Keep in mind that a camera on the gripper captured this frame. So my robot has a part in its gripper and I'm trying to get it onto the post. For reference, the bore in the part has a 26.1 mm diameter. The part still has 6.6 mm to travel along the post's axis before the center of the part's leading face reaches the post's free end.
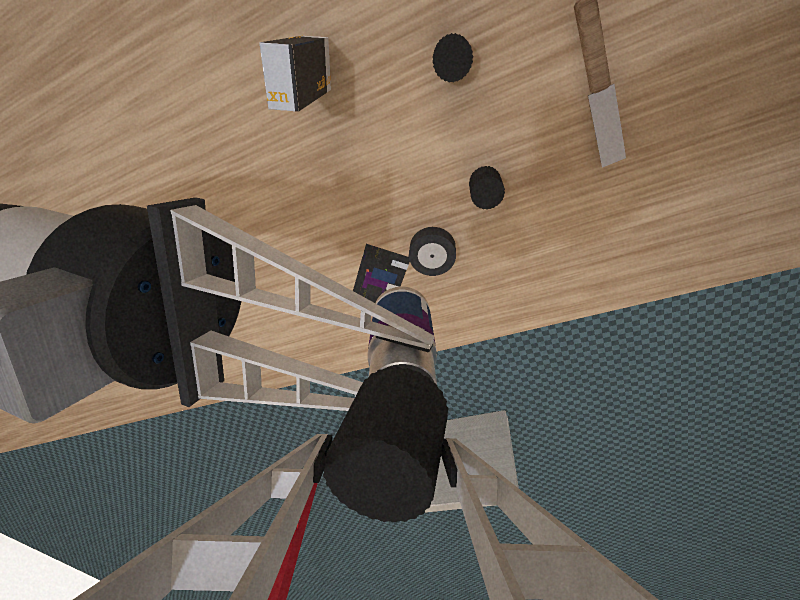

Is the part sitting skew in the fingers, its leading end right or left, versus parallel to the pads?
Right

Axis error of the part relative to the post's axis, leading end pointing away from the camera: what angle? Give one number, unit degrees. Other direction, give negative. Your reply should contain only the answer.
0

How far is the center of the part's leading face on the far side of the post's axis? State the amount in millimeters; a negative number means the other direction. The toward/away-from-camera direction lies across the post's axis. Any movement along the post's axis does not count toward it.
0.1

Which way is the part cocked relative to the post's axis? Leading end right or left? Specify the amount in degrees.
Right, 13°

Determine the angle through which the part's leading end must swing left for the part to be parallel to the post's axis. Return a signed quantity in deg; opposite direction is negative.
13

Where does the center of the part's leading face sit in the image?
(402, 405)

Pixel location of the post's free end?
(402, 392)

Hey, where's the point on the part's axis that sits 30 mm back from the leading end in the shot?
(378, 477)

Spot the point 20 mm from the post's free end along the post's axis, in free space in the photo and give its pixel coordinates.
(402, 433)

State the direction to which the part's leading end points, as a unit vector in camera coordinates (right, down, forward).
[0.23, -0.42, 0.88]

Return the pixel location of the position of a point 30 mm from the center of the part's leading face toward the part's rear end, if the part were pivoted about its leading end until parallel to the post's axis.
(403, 479)

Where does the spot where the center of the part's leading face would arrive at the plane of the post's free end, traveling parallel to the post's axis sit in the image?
(402, 392)

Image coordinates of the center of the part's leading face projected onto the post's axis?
(402, 404)
